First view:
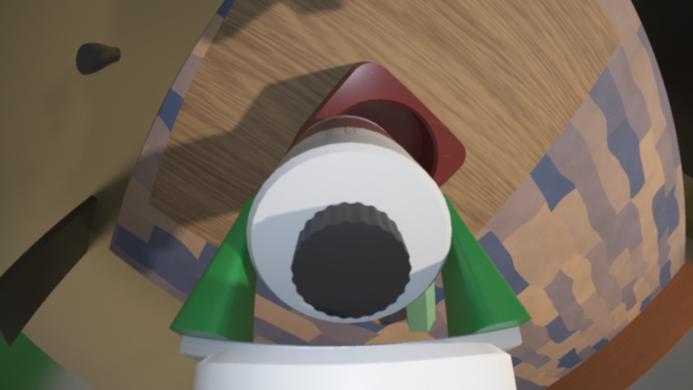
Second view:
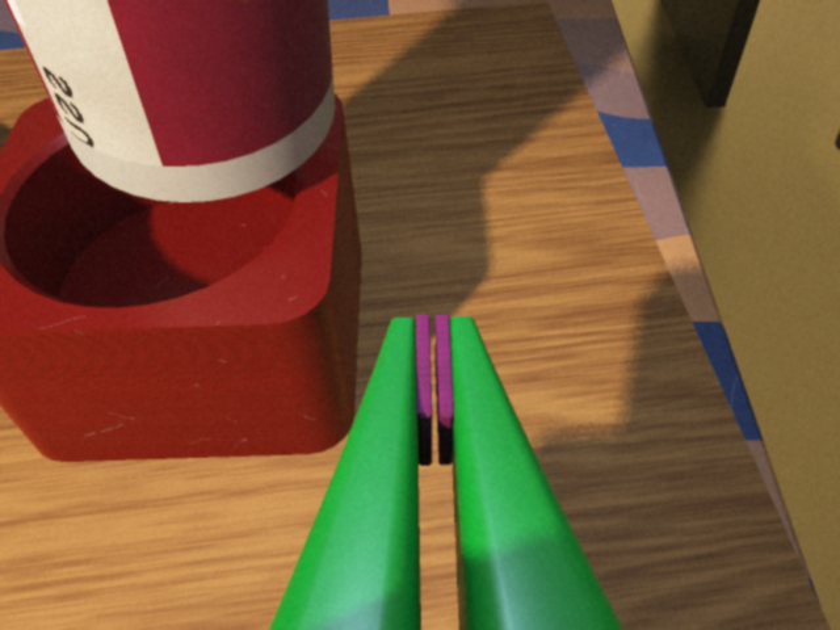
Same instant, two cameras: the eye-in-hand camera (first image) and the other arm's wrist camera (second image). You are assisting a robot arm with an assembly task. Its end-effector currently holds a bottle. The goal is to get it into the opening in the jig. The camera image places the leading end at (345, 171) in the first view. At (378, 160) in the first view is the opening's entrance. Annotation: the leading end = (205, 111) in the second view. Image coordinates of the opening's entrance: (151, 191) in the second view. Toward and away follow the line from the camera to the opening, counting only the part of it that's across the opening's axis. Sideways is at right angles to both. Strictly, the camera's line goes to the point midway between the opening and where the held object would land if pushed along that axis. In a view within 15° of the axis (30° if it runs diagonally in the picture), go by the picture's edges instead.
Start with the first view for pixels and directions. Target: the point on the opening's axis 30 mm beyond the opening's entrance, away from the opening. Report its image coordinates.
(385, 181)
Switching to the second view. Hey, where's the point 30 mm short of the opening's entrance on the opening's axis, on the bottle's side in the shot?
(107, 83)
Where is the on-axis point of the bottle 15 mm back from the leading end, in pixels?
(192, 59)
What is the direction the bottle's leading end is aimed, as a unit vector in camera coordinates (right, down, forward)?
[-0.05, 0.56, 0.83]
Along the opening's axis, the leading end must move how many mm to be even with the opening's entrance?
12.0 mm
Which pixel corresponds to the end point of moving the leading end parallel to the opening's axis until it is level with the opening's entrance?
(217, 151)
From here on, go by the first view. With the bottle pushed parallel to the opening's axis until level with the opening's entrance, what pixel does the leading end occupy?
(345, 164)
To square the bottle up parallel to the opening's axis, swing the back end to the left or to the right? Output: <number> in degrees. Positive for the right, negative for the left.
-1
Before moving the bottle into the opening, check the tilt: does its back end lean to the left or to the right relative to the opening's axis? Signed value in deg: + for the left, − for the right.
-1
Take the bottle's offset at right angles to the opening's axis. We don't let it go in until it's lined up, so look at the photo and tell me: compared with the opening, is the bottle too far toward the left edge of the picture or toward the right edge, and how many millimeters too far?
Toward the left edge, 19.8 mm
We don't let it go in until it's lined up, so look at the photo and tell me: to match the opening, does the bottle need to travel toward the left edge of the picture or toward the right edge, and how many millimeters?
Toward the right edge, 19.8 mm
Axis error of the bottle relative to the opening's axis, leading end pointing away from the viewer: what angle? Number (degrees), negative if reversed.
6
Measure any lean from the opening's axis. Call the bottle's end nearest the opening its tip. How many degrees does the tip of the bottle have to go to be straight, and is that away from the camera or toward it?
6°, toward the camera
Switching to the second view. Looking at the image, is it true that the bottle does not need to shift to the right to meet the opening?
Yes
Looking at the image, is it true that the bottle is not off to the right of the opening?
No
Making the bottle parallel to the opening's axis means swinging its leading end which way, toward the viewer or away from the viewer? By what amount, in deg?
6° toward
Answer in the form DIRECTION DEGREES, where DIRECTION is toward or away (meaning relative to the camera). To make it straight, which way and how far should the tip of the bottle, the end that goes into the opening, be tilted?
toward 6
